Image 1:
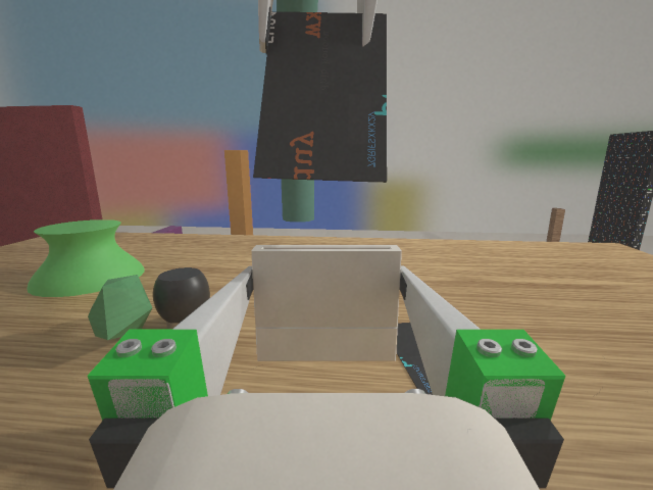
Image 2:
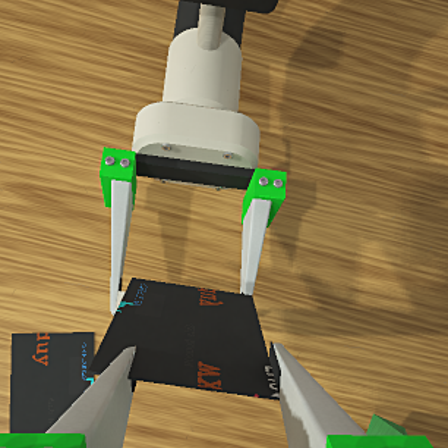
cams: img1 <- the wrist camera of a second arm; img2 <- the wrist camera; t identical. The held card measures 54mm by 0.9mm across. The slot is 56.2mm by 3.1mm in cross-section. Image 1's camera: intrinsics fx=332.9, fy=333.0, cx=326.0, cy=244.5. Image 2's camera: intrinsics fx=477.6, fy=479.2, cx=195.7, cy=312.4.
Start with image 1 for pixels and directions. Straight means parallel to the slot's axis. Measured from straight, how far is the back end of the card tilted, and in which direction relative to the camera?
29°, away from the camera
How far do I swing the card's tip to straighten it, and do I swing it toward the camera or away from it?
29°, away from the camera
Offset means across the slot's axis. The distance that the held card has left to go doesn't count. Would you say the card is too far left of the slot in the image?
Yes
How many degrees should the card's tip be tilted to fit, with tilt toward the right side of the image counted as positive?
3°
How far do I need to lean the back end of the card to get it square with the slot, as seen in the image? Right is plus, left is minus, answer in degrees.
-3°
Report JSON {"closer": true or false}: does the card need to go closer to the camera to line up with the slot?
{"closer": false}
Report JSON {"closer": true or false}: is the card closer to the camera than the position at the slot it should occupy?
{"closer": true}
